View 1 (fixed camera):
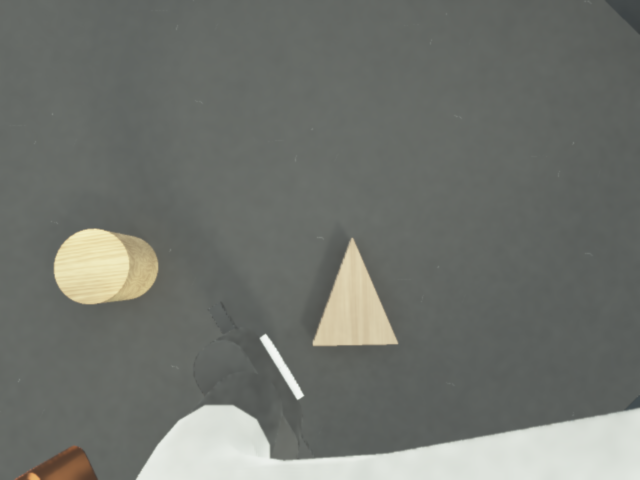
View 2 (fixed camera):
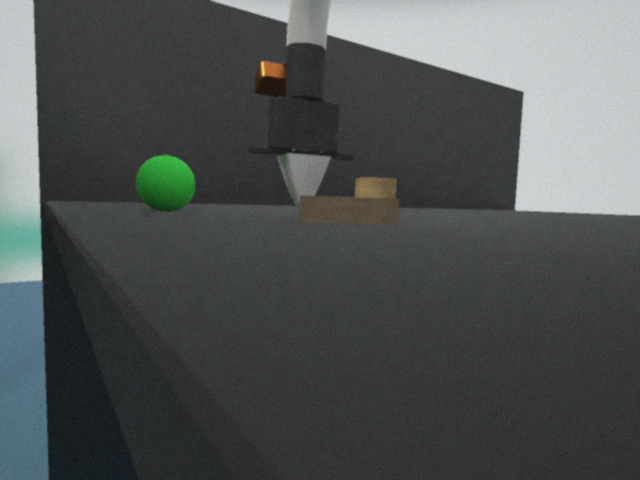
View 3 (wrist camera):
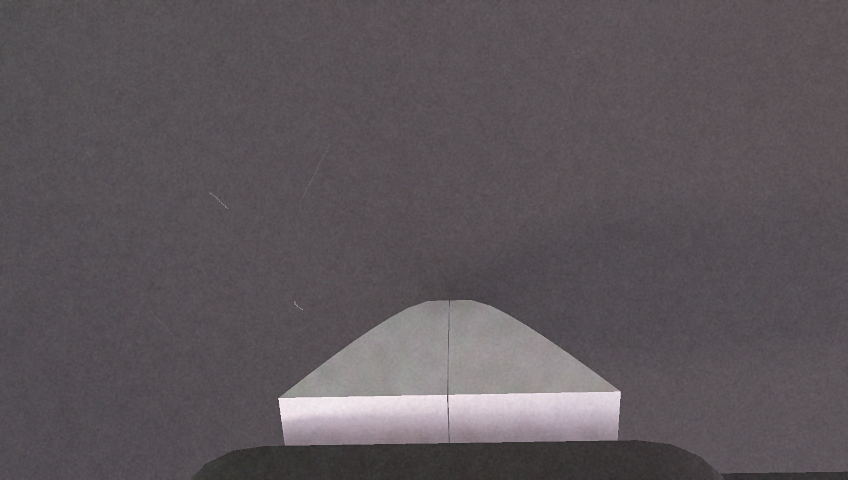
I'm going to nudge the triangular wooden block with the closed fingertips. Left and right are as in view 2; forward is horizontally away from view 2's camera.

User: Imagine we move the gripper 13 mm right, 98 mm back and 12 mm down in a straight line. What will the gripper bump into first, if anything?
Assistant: The triangular wooden block
